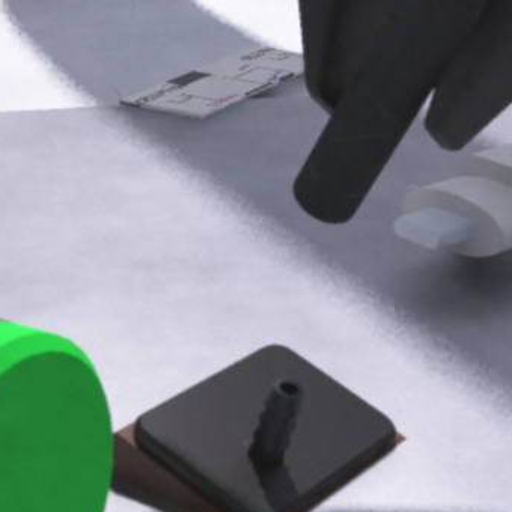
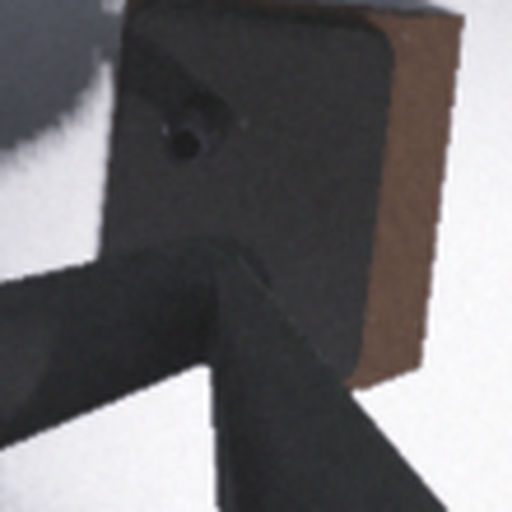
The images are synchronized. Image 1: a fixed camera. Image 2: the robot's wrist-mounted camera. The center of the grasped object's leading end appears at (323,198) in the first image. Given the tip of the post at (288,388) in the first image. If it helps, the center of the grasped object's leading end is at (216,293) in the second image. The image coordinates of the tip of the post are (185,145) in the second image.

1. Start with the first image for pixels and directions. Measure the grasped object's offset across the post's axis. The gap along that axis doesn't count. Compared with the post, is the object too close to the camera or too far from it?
Too far
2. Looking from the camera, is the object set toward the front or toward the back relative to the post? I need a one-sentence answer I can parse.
It is set toward the back.
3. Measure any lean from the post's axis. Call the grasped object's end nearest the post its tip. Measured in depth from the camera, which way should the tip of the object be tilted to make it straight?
Toward the camera
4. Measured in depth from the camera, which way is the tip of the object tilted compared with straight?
Away from the camera
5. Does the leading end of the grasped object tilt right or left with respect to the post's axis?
Left
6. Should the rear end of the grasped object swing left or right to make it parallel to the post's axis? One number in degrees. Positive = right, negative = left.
-10
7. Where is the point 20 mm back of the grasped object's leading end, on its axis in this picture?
(379,105)
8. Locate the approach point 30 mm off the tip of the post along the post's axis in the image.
(342,232)
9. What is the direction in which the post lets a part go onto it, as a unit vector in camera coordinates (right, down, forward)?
[-0.25, 0.77, 0.58]
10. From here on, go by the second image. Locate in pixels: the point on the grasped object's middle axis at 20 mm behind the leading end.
(120,324)
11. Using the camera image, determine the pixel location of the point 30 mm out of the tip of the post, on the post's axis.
(132,210)
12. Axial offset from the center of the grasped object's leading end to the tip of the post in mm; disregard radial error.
29 mm
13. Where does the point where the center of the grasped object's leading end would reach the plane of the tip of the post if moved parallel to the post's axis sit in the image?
(255,215)
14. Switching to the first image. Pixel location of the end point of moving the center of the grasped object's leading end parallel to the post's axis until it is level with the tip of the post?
(274,348)
